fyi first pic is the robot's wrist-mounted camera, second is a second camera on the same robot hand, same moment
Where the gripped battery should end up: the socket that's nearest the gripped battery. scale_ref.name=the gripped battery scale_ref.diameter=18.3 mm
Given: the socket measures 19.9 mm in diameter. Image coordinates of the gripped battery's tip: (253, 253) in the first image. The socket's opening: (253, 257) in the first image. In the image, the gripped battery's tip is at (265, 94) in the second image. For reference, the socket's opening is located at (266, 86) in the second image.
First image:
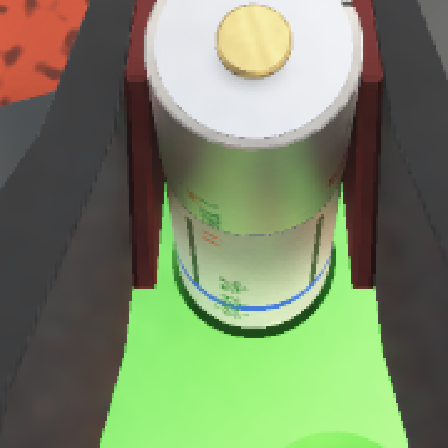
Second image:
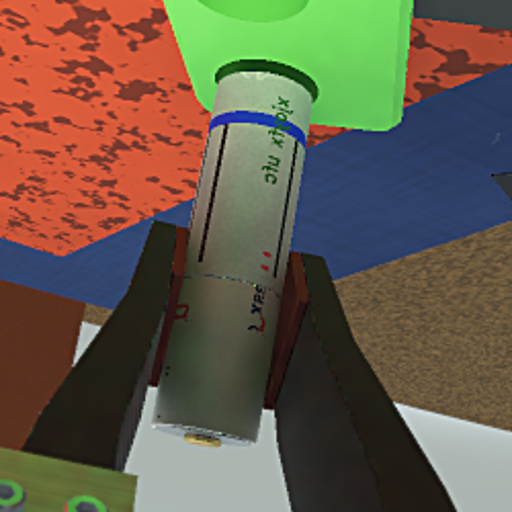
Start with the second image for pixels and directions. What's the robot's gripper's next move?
It's lined up and straight, so guide it straight in.
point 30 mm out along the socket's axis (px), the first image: (253, 181)
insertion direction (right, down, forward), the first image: [0.00, 0.34, 0.94]
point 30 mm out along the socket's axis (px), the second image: (239, 232)
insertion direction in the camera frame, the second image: [0.17, -0.96, 0.24]
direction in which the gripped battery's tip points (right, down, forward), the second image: [0.17, -0.96, 0.24]
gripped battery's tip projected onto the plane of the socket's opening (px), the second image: (266, 86)
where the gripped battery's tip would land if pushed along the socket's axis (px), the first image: (253, 257)
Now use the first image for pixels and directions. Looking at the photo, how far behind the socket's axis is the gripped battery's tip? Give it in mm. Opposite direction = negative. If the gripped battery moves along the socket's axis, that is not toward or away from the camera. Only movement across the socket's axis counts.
0.0
